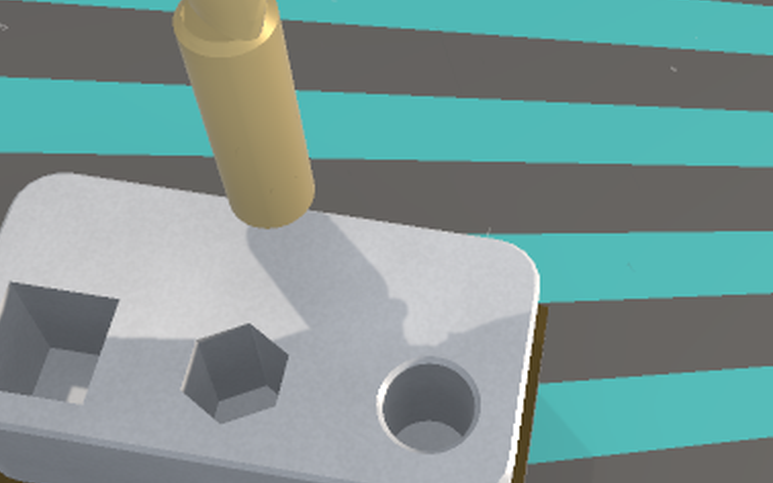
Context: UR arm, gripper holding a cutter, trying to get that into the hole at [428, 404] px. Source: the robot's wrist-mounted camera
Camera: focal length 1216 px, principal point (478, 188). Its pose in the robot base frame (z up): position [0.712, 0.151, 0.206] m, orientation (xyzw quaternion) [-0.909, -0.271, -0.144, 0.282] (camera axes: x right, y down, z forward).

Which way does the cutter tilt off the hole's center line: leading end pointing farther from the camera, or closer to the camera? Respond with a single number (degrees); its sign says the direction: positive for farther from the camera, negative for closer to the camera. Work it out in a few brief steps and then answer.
Leading end at (272, 196)
30 mm back along its center line: (240, 71)
If it were straight, that would be at (248, 74)
The difference has a component of 4.0 px farther from the camera
At about 6.1 px/mm, that's 4.0 / 6.1 = 0.7 mm
Its tail end leans asin(0.7 / 30) = 1° that way, so its leading end points closer to the camera
Final answer: -1
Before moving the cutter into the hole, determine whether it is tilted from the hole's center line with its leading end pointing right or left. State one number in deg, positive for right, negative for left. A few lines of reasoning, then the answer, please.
Leading end at (272, 196)
30 mm back along its center line: (240, 71)
If it were straight, that would be at (248, 74)
The difference has a component of 8.1 px left
At about 7.82 px/mm, that's 8.1 / 7.82 = 1.0 mm
Its tail end leans asin(1.0 / 30) = 2° that way, so its leading end points right
Final answer: 2
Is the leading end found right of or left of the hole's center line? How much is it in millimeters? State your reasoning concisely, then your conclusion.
Leading end at (272, 196), hole at (428, 404)
Gap along the axis ≈ 6.9 mm
Pushed straight in, it lands at (277, 220)
Its miss has a component of 129.2 px left
Scale that way ≈ 6.76 px/mm
Offset = 129.2 / 6.76 = 19.1 mm
Final answer: 19.1 mm left
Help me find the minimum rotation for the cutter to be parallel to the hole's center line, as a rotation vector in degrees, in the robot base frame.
[0, 2, 0]
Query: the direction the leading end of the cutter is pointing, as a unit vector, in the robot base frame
[0.41, 0.11, -0.91]
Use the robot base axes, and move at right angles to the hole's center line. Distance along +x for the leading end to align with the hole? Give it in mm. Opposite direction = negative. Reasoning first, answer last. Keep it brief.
Move right ≈ 19.1 mm, along [0.75, 0.55, 0.37]
Move farther from the camera ≈ -33.4 mm, along [-0.55, 0.83, -0.12]
x: 19.1 × 0.75 + -33.4 × -0.55 = 32.7 mm
Final answer: 32.7
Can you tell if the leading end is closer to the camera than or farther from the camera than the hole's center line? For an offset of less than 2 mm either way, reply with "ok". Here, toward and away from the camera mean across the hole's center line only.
Farther
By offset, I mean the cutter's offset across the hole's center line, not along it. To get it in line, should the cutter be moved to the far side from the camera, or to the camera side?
To the camera side, 33.4 mm.
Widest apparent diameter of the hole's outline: 93 px
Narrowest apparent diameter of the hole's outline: 87 px
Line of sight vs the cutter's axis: 34°
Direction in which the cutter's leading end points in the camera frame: [0.00, 0.55, 0.84]
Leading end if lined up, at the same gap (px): (429, 384)
